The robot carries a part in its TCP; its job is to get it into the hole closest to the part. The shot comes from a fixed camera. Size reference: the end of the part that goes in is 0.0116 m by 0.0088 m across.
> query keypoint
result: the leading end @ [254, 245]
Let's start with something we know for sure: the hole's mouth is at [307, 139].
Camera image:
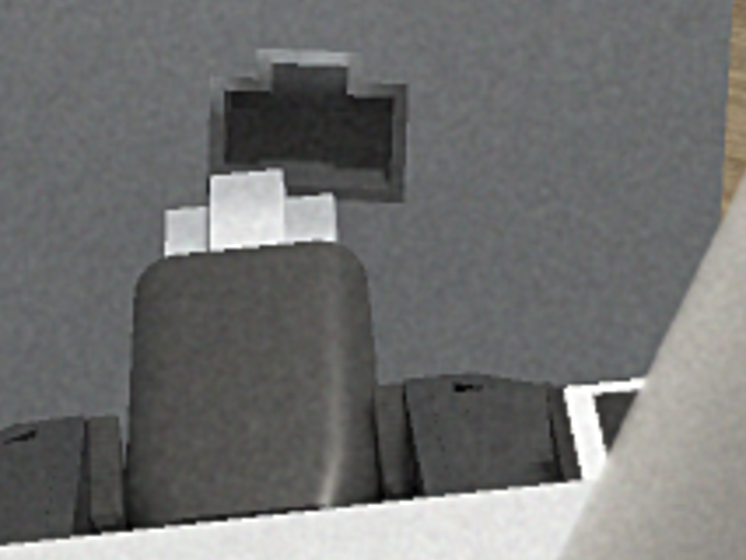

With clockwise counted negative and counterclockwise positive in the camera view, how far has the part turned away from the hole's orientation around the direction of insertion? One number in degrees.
+8°

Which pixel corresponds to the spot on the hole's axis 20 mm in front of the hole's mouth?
[298, 245]

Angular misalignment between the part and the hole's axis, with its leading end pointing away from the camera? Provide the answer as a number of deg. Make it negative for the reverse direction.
+1

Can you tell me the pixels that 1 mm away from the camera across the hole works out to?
13.2

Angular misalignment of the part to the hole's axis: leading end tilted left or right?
left

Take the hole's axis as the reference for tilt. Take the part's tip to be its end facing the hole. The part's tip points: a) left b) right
a

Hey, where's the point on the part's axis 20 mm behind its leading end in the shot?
[255, 356]

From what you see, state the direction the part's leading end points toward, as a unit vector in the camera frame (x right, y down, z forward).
[-0.01, -0.28, 0.96]

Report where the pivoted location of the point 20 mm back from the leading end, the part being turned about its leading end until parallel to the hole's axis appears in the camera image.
[242, 358]

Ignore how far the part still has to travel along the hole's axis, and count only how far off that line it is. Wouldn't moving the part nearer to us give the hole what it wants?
Yes

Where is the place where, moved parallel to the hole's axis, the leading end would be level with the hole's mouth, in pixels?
[261, 187]

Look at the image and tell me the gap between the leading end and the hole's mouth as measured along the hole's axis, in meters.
0.0109
